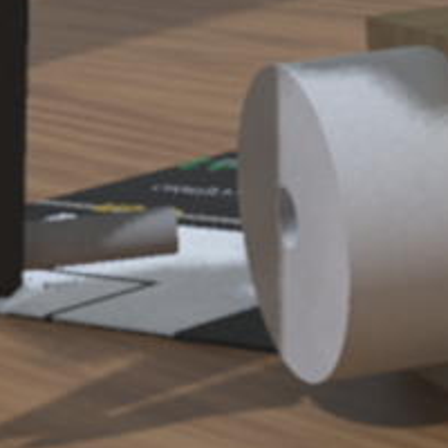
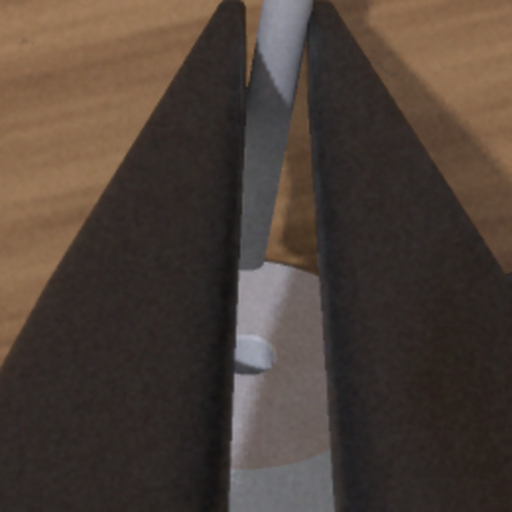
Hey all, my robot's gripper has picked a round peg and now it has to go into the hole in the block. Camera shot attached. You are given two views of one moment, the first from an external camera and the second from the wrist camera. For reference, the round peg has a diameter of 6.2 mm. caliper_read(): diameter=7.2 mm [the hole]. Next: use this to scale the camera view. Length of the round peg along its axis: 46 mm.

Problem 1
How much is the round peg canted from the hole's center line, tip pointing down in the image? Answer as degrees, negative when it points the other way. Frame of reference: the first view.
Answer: 2

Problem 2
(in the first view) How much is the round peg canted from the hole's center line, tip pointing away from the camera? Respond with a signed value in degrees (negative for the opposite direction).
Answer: -10

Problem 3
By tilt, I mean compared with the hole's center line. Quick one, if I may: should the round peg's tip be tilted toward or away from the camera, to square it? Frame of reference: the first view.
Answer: Away

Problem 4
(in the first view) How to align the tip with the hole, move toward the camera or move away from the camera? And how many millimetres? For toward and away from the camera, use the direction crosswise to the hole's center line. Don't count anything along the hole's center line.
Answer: 0.6 mm away

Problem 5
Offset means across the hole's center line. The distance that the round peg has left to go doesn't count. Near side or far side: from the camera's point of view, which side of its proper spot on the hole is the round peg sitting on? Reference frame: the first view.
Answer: Near side
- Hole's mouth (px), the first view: (286, 217)
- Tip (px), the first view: (175, 230)
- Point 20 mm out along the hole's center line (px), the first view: (137, 239)
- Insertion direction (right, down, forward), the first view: [0.95, -0.14, 0.28]
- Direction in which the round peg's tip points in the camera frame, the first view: [0.99, -0.11, 0.11]
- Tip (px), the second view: (241, 256)
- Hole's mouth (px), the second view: (247, 354)
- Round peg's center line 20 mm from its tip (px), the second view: (266, 118)
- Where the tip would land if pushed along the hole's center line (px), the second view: (243, 357)
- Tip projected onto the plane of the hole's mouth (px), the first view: (287, 213)
